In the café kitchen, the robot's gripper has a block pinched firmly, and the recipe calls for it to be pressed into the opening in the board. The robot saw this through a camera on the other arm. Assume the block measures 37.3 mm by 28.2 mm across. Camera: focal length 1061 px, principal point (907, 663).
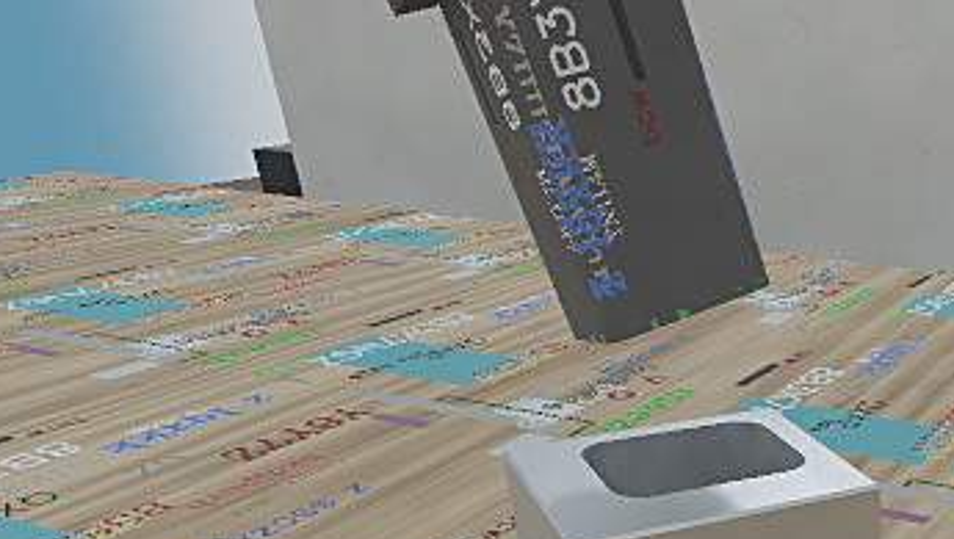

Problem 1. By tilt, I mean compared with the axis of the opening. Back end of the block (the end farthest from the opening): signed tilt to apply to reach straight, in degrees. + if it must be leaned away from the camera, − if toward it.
-6°
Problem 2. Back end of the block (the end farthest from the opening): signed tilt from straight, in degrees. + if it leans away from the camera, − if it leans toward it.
6°
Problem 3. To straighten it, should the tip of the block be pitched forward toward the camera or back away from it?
The tip should be pitched back away from the camera.
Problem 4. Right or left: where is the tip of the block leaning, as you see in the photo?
right
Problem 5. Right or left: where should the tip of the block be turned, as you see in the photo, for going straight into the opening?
left
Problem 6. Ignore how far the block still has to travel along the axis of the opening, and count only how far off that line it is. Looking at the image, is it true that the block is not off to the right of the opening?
Yes
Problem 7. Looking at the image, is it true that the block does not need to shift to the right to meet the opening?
No
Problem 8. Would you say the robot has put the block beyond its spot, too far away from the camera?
Yes
